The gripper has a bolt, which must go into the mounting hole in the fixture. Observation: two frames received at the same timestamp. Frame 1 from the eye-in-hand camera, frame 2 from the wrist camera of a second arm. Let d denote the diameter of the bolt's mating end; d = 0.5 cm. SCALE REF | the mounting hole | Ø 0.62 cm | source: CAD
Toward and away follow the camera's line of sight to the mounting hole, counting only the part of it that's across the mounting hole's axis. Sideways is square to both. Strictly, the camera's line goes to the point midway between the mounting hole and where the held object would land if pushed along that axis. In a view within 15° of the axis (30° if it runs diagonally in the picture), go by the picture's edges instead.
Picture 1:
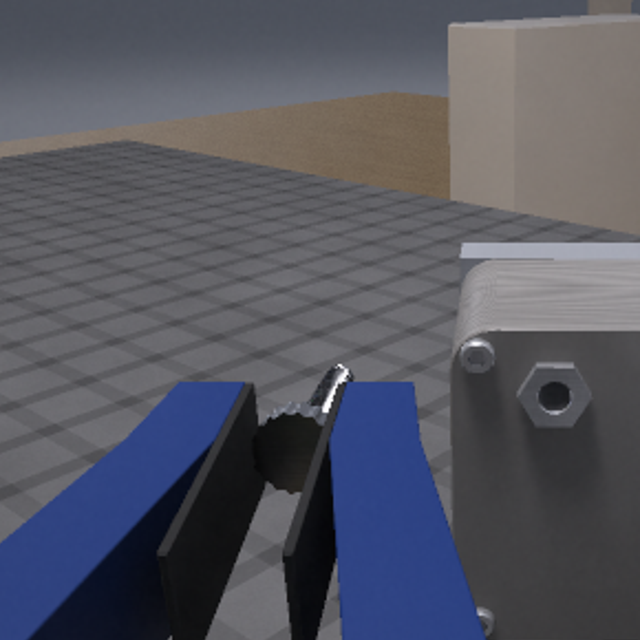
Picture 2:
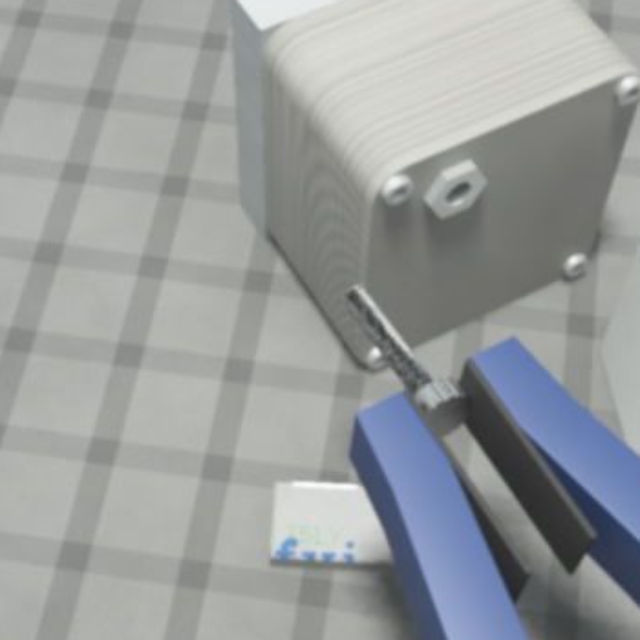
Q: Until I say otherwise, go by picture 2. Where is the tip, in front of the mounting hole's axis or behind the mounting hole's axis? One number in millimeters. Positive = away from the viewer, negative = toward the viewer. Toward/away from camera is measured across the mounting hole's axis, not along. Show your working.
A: Picture 2: tip at (353, 294), mounting hole at (458, 193)
Picture 1: tip at (340, 378), mounting hole at (554, 397)
Let g be the gap along the axis, d the offset away from picture 2's camera, and s the offset to the right in picture 2
s ≈ -28.3 mm
In picture 2 it looks 2.1 mm out along the axis: 0.86 g + 0.5 d + 0.03 s = 2.1
In picture 1 it looks -7.0 mm out along the axis: 0.42 g + 0.86 d - 0.29 s = -7.0
Solving: g = 19.1 mm, d = -27.0 mm
Final answer: -27.0
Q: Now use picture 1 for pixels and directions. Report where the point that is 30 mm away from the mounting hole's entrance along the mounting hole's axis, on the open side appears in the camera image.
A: (563, 474)
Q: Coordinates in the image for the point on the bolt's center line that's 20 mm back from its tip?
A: (314, 420)
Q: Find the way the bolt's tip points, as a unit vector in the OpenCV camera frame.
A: [0.04, -0.26, 0.96]
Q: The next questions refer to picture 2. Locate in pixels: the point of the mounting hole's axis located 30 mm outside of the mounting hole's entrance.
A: (539, 295)
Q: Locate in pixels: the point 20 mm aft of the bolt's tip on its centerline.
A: (407, 367)
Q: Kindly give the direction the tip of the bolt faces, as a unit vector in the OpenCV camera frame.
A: [-0.47, -0.72, 0.52]
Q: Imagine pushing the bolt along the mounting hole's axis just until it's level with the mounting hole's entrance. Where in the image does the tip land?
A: (303, 223)
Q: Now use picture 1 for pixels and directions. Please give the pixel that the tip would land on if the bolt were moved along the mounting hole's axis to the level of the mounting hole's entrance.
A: (357, 337)
